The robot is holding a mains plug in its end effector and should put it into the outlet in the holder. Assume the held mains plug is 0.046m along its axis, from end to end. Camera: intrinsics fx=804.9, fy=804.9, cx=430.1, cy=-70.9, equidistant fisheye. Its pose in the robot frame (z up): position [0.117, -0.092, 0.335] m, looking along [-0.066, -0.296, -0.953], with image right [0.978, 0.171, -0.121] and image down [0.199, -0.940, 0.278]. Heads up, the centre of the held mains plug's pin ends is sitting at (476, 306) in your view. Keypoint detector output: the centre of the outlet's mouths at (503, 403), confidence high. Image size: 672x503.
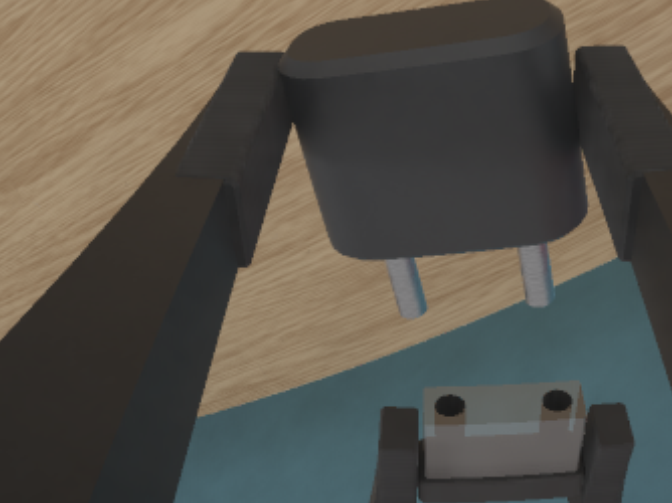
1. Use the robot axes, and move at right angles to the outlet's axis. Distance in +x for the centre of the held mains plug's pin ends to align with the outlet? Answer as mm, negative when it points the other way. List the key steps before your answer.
Move right ≈ 5.0 mm, along [0.98, 0.19, -0.03]
Move away from the camera ≈ 7.3 mm, along [-0.03, -0.02, -1.00]
x: 5.0 × 0.98 + 7.3 × -0.03 = 4.7 mm
Final answer: 4.7
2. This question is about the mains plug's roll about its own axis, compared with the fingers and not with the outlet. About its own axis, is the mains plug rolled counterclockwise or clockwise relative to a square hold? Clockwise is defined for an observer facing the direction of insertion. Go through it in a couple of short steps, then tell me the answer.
Across its tip, its midline runs from (400, 312) to (554, 298)
Square in the fingers, that would run from (399, 317) to (554, 293)
So it's rolled about 6° clockwise
Final answer: Clockwise
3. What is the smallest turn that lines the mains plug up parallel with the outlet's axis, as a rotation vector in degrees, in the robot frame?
[-1, 0, -10]
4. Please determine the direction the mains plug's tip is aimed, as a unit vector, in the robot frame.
[0.35, -0.94, 0.00]
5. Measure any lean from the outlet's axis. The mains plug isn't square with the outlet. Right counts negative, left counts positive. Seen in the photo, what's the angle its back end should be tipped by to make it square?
-10°
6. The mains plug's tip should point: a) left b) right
a
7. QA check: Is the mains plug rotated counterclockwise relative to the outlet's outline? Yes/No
No
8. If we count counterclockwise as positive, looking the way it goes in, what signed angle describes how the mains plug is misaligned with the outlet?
-6°
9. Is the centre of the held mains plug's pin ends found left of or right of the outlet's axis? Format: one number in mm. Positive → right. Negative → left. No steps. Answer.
-5.0
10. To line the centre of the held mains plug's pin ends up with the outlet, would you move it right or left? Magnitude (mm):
Right, 5.0 mm
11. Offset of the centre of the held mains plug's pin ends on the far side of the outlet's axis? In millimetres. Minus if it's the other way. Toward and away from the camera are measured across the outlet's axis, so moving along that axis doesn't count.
-7.3
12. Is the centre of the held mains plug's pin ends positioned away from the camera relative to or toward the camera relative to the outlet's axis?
Toward
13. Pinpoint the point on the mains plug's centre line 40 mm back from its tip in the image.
(425, 70)
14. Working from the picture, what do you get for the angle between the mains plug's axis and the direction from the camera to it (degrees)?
48°
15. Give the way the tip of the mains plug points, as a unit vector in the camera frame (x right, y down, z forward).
[0.19, 0.95, 0.25]
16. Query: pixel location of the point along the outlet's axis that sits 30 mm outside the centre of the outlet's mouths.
(510, 280)
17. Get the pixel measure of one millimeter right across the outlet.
5.7
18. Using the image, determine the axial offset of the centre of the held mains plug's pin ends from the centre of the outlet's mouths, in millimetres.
30.9 mm
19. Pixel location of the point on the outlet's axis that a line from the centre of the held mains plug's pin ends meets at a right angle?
(511, 276)
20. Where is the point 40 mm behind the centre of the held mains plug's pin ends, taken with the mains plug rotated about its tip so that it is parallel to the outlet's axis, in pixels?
(480, 66)
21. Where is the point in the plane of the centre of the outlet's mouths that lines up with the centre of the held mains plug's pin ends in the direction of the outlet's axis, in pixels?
(473, 433)
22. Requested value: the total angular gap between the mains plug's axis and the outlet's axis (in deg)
10°
